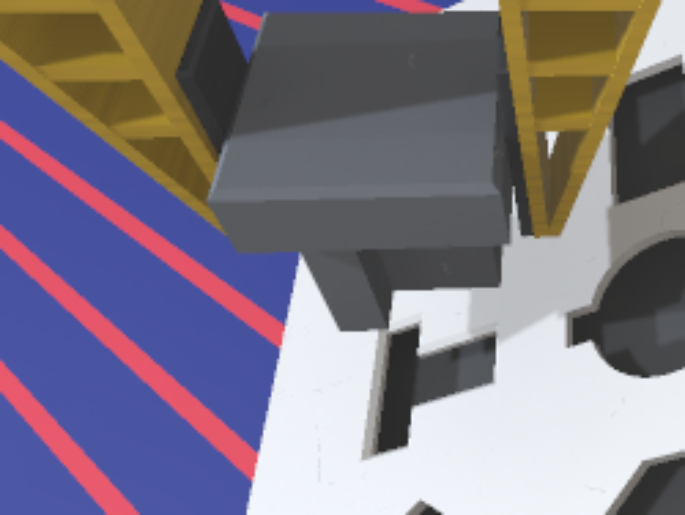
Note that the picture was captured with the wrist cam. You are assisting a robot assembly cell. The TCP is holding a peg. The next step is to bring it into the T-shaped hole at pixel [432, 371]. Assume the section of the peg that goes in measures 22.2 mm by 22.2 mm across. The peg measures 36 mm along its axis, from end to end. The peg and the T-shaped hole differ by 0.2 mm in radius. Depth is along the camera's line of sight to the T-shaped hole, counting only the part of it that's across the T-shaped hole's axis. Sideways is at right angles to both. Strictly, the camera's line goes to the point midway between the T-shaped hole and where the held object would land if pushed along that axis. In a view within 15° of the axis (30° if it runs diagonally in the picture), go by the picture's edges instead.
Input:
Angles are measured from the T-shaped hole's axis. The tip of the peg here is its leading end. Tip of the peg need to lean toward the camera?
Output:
Yes
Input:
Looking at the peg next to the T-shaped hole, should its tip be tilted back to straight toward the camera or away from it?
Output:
Its tip should be tilted back toward the camera.
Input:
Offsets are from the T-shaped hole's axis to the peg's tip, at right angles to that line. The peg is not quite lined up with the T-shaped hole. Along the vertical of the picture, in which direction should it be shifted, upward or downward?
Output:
Downward
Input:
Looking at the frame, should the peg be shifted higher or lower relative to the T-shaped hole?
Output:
Lower
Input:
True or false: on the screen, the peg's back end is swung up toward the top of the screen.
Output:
True
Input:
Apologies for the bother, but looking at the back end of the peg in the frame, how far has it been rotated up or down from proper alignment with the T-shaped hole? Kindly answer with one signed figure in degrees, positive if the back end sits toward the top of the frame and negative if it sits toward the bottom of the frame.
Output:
+18°
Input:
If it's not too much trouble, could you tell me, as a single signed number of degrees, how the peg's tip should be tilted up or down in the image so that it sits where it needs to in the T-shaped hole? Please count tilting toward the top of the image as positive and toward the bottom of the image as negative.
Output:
+18°
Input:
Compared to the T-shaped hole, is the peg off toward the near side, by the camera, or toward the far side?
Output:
Toward the near side, 1.1 mm.
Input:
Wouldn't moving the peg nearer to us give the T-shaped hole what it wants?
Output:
No
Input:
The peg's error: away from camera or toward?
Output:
Toward the camera.
